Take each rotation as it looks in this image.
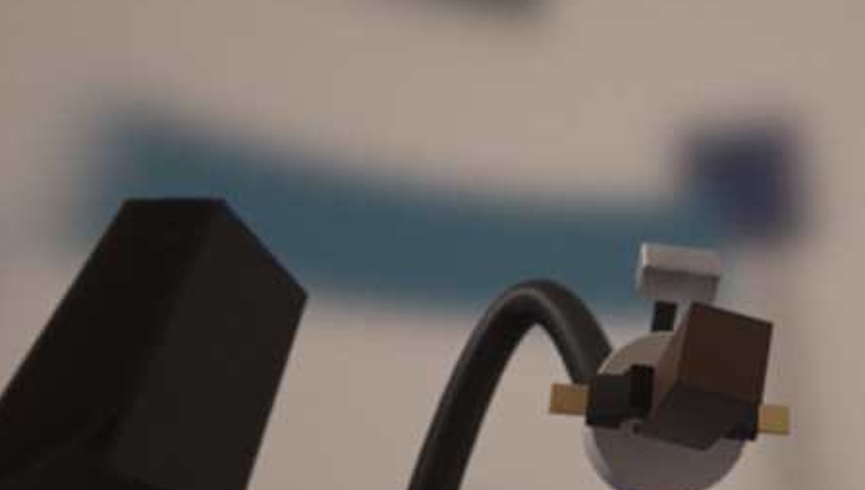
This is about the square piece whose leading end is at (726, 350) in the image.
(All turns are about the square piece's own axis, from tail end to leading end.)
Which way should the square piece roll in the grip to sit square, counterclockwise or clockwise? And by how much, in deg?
Counterclockwise, 9.5°
